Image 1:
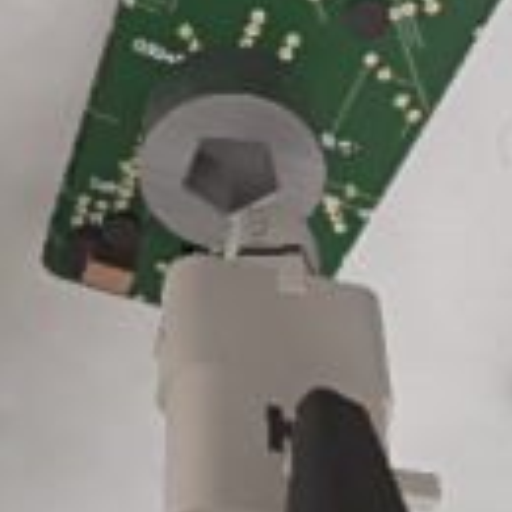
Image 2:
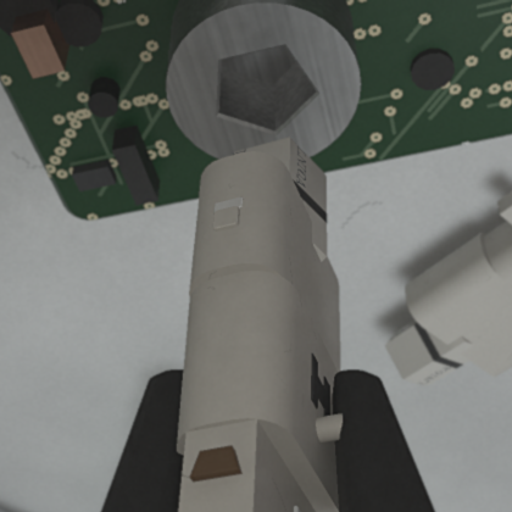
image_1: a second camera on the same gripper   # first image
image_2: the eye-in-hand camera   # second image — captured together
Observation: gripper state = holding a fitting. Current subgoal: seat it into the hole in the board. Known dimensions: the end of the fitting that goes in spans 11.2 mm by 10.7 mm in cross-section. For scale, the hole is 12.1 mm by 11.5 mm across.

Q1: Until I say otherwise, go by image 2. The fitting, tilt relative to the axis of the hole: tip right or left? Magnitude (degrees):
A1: right, 3 degrees
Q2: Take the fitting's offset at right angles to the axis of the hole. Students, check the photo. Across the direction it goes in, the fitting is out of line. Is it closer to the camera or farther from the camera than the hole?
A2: Farther
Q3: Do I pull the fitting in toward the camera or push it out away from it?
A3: Pull it in toward the camera, 4.8 mm.
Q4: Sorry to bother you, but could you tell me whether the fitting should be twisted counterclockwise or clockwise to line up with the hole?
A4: Clockwise
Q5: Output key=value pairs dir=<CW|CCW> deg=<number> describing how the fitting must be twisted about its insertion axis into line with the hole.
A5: dir=CW deg=6
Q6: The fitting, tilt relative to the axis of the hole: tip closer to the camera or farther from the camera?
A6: closer
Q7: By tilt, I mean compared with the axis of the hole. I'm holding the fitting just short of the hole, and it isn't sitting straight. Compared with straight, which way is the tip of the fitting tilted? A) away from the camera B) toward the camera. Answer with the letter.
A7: B
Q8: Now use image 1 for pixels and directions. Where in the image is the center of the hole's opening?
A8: (231, 177)
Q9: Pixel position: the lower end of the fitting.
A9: (270, 236)
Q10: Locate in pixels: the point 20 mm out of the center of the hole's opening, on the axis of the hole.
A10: (229, 283)
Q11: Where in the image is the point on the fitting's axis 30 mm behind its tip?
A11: (277, 439)
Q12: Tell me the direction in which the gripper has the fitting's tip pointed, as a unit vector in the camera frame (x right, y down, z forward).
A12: [-0.01, -0.78, 0.63]
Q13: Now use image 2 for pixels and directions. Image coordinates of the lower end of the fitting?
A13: (275, 173)
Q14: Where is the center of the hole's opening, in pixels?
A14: (263, 90)
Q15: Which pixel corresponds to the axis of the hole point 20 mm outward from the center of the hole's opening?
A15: (265, 199)
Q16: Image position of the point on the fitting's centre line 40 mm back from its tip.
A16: (264, 465)
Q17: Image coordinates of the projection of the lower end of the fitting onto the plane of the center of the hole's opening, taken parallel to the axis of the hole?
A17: (273, 123)
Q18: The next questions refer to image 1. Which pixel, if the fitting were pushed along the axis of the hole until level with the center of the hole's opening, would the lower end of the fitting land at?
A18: (269, 188)
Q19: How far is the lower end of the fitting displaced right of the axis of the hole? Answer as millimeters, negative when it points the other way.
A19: 4.7
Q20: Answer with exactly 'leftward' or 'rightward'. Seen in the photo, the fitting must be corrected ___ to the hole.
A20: leftward
